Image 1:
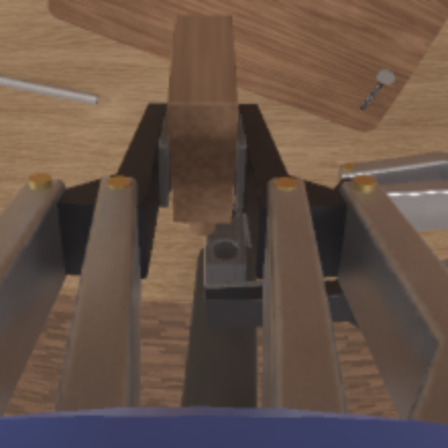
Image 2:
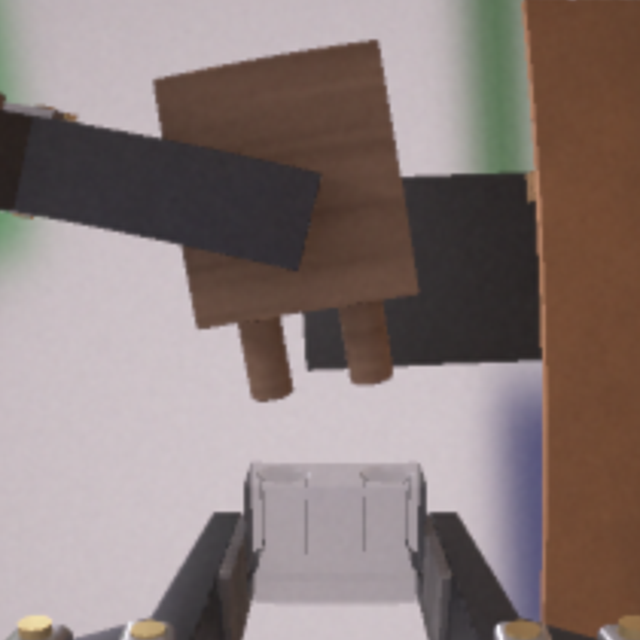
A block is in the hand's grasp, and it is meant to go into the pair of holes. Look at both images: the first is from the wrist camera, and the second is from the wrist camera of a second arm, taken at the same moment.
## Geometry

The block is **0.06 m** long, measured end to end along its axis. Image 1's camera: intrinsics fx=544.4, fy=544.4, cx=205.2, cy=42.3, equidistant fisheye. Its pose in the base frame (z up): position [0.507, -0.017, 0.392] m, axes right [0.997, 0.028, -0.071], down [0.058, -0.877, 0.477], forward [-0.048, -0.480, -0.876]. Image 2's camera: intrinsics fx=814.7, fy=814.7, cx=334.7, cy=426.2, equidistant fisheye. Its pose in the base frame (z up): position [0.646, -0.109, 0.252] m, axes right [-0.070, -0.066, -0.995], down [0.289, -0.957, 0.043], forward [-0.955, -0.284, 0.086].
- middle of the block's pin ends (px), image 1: (202, 204)
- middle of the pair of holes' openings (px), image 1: (224, 229)
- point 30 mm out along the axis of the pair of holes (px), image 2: (335, 307)
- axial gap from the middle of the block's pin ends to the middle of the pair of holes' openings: 13.9 mm
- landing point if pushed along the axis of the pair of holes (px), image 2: (322, 460)
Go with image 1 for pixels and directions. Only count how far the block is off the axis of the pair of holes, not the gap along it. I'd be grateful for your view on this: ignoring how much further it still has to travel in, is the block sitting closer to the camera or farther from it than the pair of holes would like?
closer
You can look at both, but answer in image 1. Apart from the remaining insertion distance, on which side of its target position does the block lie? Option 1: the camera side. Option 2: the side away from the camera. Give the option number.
1
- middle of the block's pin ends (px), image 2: (322, 388)
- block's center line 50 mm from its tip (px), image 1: (203, 84)
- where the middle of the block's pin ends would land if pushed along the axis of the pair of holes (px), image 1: (202, 234)
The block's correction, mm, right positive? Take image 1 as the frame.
7.6 mm
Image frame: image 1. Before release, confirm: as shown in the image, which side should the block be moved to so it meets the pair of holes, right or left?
Right
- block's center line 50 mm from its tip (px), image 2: (276, 118)
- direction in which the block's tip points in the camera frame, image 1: [-0.01, 0.83, 0.56]
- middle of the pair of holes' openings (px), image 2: (335, 473)
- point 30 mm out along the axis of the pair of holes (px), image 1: (227, 161)
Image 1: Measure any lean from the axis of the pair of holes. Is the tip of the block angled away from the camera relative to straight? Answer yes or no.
yes
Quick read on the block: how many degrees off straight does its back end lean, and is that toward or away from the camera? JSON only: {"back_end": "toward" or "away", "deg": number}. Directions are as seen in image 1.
{"back_end": "toward", "deg": 9}
